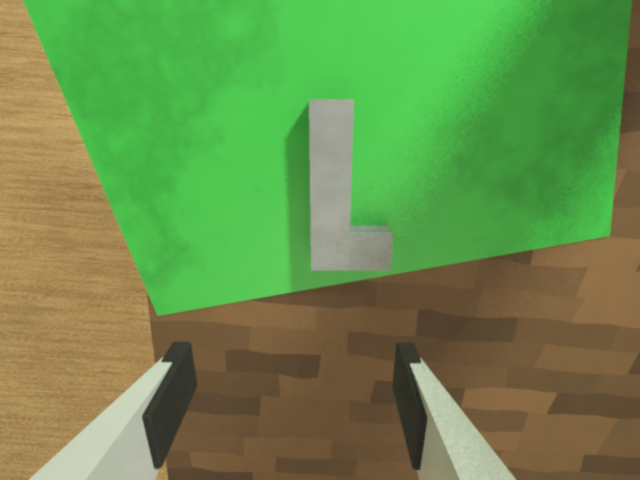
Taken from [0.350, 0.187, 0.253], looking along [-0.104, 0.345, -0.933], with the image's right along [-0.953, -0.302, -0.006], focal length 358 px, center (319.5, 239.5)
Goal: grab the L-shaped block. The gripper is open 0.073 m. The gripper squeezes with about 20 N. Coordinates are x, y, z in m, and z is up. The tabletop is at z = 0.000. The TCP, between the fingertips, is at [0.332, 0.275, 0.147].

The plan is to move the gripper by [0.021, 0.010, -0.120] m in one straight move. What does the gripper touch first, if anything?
Nothing

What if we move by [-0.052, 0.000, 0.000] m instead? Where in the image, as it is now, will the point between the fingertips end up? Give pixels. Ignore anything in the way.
[425, 398]

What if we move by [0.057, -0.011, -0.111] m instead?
[224, 207]

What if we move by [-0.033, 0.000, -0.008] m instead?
[375, 371]

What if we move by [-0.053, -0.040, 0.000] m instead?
[473, 313]
